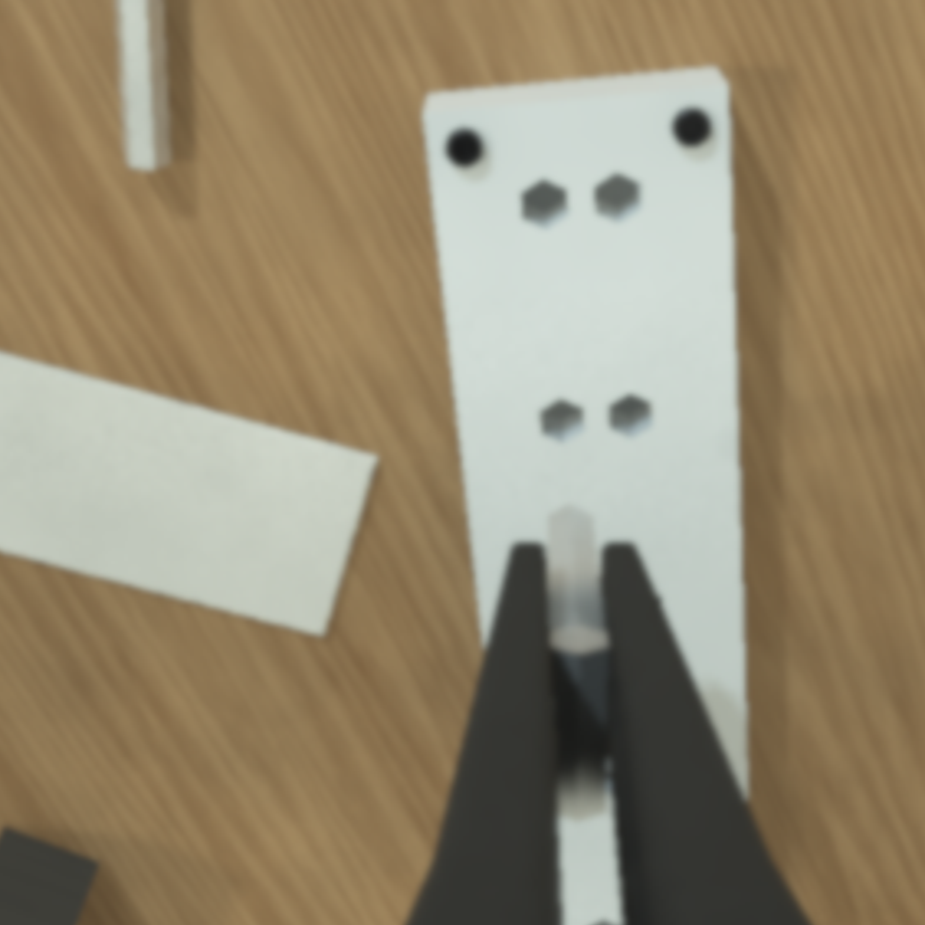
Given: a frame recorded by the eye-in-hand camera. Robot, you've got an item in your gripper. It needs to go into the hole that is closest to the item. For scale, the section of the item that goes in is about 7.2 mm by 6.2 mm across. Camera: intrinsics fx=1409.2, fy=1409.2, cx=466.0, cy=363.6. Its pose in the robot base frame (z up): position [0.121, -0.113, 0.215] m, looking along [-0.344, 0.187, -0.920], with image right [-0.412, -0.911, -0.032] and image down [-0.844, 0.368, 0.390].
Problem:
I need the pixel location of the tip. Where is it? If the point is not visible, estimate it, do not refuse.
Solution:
(570,526)
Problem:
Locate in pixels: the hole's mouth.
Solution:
(562,421)
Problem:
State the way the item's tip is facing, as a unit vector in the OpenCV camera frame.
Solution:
[0.05, -0.23, 0.97]
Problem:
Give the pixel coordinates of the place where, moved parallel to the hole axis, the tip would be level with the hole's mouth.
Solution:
(563,429)
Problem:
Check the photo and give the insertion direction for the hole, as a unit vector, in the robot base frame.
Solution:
[0.00, 0.00, -1.00]
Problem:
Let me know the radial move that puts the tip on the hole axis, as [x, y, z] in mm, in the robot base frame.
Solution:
[1.5, -0.5, 0.0]
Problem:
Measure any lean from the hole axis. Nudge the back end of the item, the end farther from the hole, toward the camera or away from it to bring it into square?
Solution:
Away from it
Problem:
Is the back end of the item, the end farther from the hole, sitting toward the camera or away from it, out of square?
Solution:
Toward the camera
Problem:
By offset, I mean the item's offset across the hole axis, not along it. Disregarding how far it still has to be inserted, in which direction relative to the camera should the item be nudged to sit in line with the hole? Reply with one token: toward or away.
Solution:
toward
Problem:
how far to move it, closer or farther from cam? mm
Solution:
closer, 1.5 mm
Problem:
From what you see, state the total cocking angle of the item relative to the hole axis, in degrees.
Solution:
10 degrees
